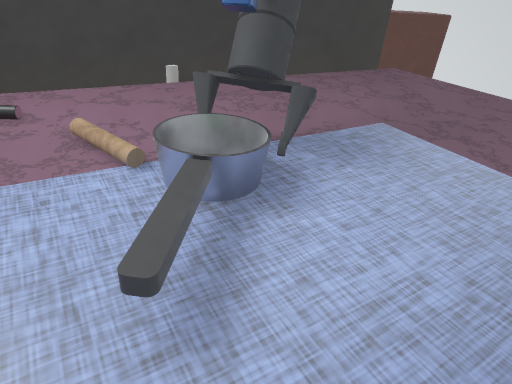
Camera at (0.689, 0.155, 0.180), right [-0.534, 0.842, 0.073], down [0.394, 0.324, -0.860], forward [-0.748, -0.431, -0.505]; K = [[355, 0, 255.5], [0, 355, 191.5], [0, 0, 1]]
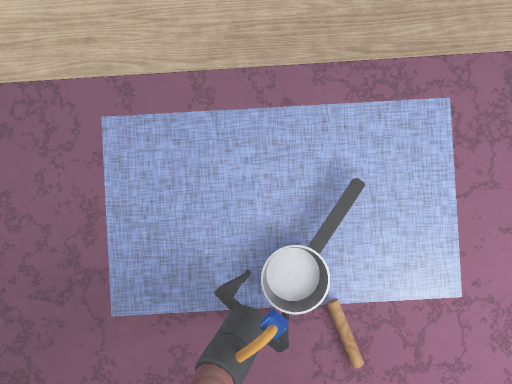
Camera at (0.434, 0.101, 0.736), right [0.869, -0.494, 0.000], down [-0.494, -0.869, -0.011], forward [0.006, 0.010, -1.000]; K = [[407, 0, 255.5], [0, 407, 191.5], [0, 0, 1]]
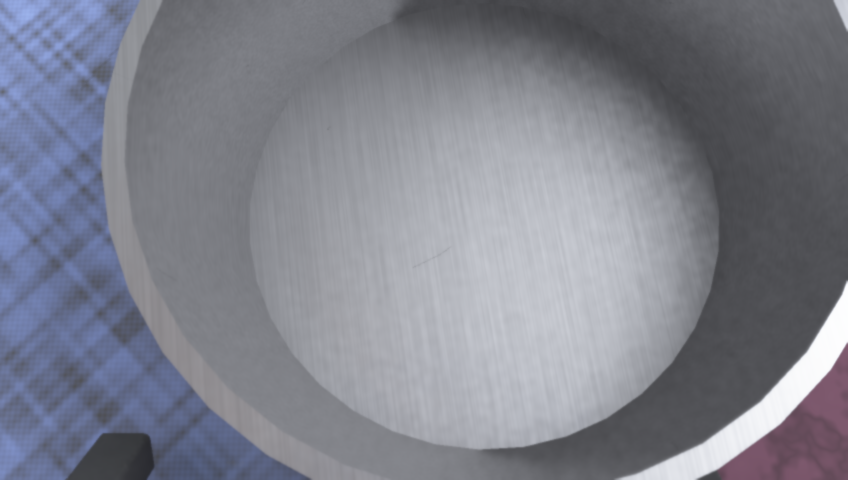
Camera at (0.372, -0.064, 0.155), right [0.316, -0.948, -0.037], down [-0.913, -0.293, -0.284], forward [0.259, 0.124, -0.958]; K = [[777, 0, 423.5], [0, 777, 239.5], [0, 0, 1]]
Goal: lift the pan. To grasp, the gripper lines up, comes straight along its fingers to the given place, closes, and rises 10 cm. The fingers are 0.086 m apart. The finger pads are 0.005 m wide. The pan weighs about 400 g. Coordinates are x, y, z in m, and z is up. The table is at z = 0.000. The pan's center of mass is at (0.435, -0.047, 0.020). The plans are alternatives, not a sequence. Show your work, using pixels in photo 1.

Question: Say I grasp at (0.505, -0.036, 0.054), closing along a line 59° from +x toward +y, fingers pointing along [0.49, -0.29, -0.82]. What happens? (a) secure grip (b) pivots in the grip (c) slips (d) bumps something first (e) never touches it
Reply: Open fingertips: (153, 139) and (182, 184)
Their height above the table: 0.054 m
Way in: clear.
Between the pads: nothing. They close 0.006 m to the side of it.
Answer: e

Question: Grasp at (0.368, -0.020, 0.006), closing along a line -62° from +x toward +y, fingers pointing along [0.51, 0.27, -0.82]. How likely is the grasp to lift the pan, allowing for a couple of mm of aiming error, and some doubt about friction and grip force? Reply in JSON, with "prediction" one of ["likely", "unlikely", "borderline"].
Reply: Open fingertips: (228, 159) and (303, 166)
Their height above the table: 0.006 m
Way in: a finger hits the pan at (225, 117).
Answer: {"prediction": "unlikely"}
